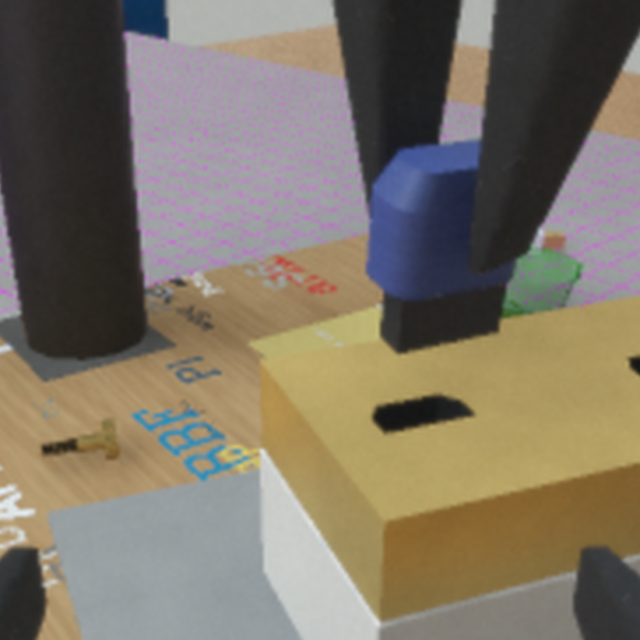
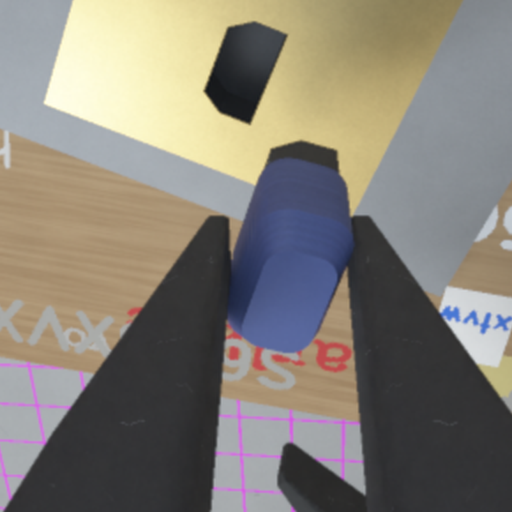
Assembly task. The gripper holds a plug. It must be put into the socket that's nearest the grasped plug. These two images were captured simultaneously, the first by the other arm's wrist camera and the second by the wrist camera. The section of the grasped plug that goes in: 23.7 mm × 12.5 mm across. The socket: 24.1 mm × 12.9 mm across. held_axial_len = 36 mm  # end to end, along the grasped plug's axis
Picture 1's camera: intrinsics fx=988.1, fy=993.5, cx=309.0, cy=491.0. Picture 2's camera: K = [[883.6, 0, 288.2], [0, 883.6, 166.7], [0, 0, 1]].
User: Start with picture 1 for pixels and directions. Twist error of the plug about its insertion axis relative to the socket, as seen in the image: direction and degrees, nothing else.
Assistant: counterclockwise 4°
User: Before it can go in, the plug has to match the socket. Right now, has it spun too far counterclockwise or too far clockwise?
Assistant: counterclockwise
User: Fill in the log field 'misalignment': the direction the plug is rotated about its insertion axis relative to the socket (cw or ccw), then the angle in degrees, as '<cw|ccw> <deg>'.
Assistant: ccw 4
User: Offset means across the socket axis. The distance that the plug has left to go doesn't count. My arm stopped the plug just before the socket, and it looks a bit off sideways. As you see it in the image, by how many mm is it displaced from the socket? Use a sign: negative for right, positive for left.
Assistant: -1.6 mm
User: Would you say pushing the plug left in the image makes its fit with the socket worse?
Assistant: No
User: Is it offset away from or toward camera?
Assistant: Toward
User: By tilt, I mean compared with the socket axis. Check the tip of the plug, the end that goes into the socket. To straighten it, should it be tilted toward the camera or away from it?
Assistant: Toward the camera
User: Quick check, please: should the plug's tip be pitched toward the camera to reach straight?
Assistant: Yes
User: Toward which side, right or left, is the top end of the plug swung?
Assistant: right
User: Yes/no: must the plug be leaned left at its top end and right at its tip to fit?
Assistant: yes
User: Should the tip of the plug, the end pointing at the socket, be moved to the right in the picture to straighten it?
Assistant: Yes
